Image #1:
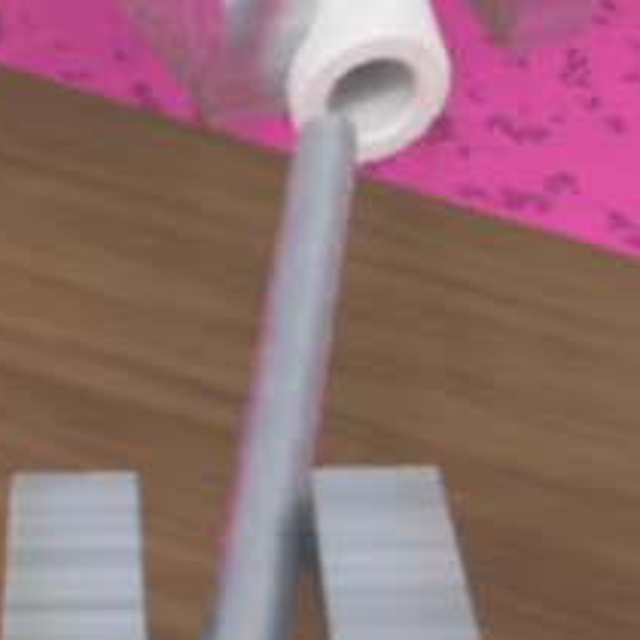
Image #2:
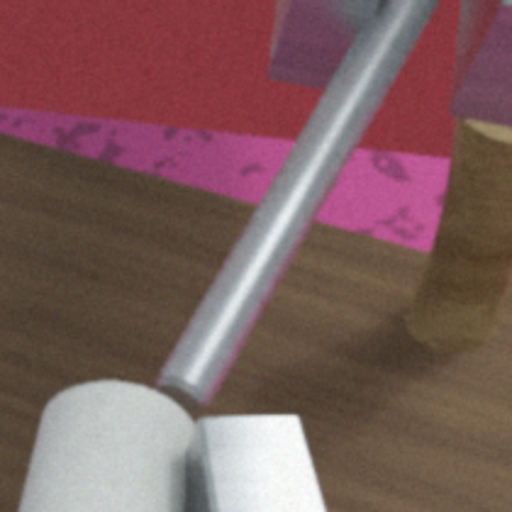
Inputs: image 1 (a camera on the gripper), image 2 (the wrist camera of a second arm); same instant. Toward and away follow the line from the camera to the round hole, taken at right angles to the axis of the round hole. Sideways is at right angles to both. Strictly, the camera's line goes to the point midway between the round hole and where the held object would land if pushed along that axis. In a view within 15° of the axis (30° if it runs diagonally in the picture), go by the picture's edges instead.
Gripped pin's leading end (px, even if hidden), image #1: (327, 139)
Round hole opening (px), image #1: (371, 102)
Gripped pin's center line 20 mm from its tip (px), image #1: (296, 327)
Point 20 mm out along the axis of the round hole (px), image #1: (435, 323)
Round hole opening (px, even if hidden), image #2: (119, 427)
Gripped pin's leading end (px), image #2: (178, 400)
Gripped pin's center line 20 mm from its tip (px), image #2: (301, 185)
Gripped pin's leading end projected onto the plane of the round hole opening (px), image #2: (170, 438)
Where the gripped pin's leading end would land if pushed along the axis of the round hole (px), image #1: (318, 106)
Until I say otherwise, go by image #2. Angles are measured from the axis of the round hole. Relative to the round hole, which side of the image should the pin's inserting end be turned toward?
Right
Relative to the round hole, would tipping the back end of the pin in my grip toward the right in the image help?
No
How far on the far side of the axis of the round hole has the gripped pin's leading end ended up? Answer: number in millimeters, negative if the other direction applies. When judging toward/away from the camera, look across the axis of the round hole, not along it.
0.3
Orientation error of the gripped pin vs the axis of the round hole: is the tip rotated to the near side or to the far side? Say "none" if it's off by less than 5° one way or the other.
Far side
